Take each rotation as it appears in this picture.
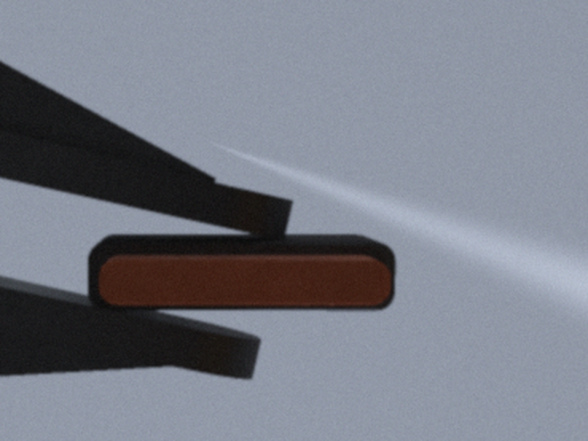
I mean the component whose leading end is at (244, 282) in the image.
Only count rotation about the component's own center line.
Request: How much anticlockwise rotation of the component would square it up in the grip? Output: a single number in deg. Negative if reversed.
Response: -12
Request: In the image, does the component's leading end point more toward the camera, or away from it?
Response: toward
